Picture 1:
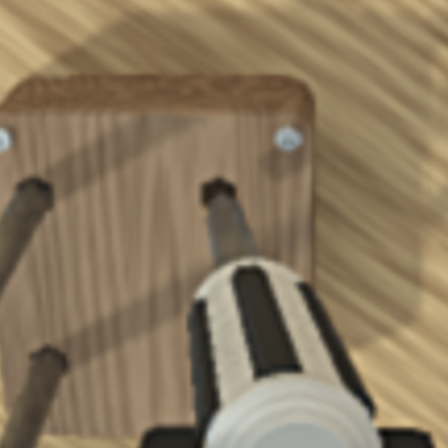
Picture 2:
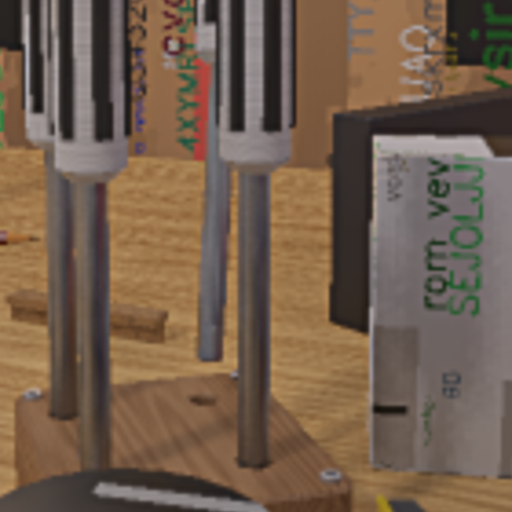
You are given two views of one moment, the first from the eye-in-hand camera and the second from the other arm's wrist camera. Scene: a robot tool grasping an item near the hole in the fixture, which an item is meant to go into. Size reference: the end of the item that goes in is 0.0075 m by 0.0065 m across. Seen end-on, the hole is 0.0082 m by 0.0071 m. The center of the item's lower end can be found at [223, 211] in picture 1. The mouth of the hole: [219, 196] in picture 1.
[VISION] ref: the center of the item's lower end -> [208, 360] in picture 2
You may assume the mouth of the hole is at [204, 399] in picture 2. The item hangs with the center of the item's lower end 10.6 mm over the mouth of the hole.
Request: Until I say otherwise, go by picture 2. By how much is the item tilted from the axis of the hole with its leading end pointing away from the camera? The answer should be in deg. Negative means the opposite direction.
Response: -12.5
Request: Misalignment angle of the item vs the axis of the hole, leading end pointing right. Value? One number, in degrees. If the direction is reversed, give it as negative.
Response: -3.0
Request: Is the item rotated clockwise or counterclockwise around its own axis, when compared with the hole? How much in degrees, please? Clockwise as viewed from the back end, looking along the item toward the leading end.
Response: Hard to tell from this view: somewhere between 17.0 deg clockwise and 12.0 deg counterclockwise. I'd look again from closer, or from another side.
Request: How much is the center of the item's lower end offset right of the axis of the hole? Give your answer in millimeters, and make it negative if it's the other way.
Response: 1.2
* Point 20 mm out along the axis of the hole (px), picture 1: [211, 233]
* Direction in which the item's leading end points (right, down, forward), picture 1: [-0.12, -0.21, 0.97]
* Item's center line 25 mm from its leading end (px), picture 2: [213, 267]
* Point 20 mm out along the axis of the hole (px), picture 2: [204, 328]
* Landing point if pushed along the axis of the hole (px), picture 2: [208, 397]
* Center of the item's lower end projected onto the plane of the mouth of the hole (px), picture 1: [226, 193]
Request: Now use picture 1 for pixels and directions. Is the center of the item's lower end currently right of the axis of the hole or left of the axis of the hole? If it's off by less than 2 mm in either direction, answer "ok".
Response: ok
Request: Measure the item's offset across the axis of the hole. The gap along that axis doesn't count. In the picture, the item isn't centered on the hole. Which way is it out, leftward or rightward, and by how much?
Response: Rightward, 1.3 mm
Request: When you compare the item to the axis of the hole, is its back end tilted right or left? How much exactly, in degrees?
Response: Right, 4.3 deg
